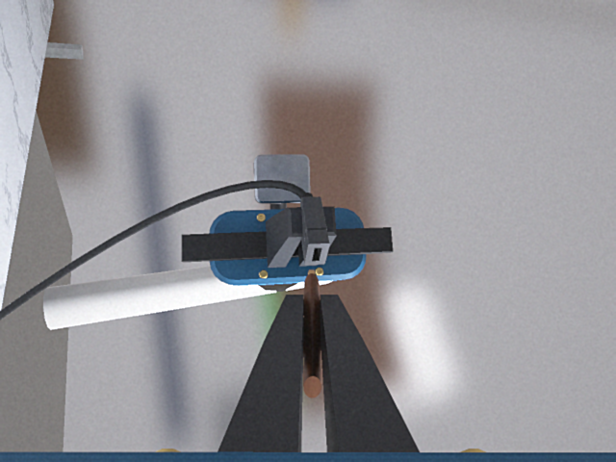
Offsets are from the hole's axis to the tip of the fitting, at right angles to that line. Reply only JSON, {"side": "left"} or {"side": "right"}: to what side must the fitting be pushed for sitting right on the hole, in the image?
{"side": "right"}
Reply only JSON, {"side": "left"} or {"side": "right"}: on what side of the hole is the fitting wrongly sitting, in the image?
{"side": "left"}
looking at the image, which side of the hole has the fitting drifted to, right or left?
left
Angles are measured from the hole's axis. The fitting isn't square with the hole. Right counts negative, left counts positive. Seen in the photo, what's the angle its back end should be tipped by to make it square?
-6°
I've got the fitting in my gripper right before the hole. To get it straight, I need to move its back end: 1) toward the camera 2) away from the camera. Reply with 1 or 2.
2
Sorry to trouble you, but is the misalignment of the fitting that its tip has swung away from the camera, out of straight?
Yes
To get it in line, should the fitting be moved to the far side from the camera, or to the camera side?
To the far side from the camera, 5.1 mm.
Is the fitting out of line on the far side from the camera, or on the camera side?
On the camera side, 5.1 mm.
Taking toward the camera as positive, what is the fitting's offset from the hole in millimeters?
5.1 mm
